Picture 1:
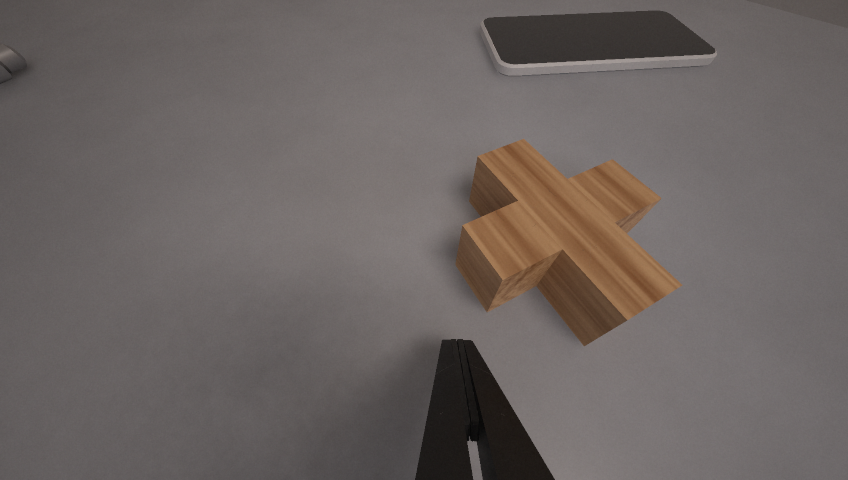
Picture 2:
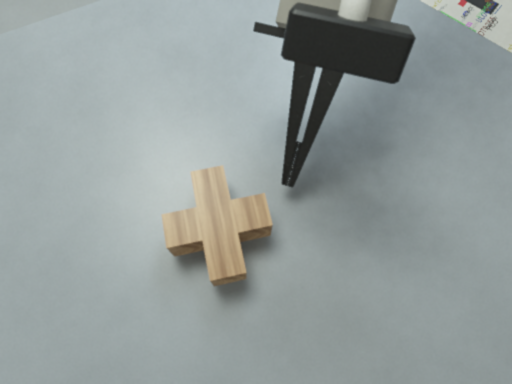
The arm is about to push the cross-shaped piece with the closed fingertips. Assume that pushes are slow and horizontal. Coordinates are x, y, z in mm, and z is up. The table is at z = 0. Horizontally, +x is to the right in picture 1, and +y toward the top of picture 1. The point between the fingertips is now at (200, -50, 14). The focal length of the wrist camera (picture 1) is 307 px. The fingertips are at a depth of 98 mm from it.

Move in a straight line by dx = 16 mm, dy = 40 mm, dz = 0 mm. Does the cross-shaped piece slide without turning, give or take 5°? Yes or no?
No

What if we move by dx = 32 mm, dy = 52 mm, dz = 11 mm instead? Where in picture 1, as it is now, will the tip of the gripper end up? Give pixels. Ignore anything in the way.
(534, 199)

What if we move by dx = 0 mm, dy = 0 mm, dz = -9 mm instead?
(454, 352)
